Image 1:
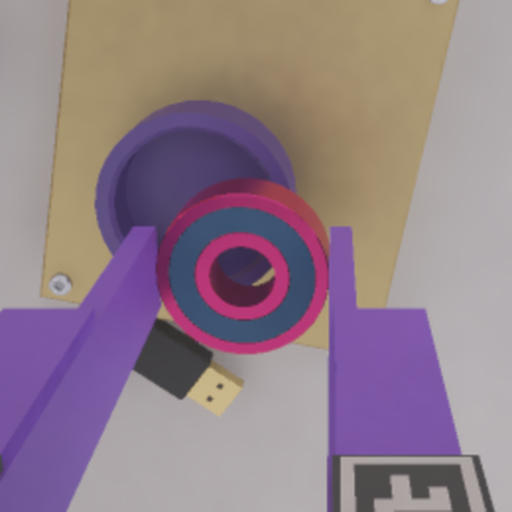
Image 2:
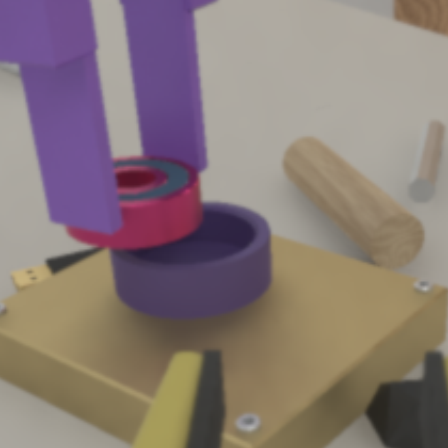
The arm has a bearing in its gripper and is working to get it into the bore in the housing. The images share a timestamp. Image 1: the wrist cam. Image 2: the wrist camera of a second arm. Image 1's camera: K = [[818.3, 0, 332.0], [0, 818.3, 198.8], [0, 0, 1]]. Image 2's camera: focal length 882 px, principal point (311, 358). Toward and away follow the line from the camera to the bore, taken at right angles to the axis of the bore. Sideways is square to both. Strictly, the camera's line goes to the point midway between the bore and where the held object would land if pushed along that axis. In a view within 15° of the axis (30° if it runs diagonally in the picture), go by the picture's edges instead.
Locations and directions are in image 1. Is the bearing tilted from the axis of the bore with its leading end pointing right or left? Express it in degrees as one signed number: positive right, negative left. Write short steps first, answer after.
Leading end at (248, 257)
10 mm back along its center line: (243, 274)
If it were straight, that would be at (243, 274)
The difference has a component of 0.7 px left
At about 4.67 px/mm, that's 0.7 / 4.67 = 0.1 mm
Its back end leans asin(0.1 / 10) = 1° that way, so its leading end points right
Answer: 1
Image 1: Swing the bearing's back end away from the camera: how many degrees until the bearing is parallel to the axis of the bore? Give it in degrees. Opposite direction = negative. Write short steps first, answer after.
If it were straight, the bearing would be seen about 23° from end-on
It's seen about 23° from end-on
Its back end leans 23 - 23 = 0°
Answer: 0
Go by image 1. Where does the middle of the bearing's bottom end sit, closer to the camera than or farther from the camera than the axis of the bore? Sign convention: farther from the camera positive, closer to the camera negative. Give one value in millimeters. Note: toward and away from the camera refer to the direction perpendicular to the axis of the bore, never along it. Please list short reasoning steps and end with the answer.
Image 1: leading end at (248, 257), bore at (193, 210)
Image 2: leading end at (134, 219), bore at (189, 233)
Let g be the gap along the axis, d the offset away from image 1's camera, and s the offset to the right in image 1
s ≈ 15.7 mm
In image 1 it looks 3.6 mm out along the axis: 0.36 g + 0.93 d - 0.1 s = 3.6
In image 2 it looks 4.8 mm out along the axis: 0.91 g + 0.35 d - 0.23 s = 4.8
Solving: g = 8.3 mm, d = 2.3 mm
Answer: 2.3
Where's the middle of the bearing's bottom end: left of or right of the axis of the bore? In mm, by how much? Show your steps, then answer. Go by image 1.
Leading end at (248, 257), bore at (193, 210)
Gap along the axis ≈ 8.4 mm
Pushed straight in, it lands at (252, 243)
Its miss has a component of 67.5 px right
Scale that way ≈ 4.29 px/mm
Offset = 67.5 / 4.29 = 15.7 mm
Answer: Right, 15.7 mm
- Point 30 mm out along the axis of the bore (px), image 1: (167, 258)
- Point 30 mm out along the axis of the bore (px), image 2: (179, 130)
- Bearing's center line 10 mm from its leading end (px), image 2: (130, 184)
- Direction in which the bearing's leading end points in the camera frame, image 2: [0.01, 0.85, 0.53]
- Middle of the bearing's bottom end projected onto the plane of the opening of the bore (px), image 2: (138, 247)
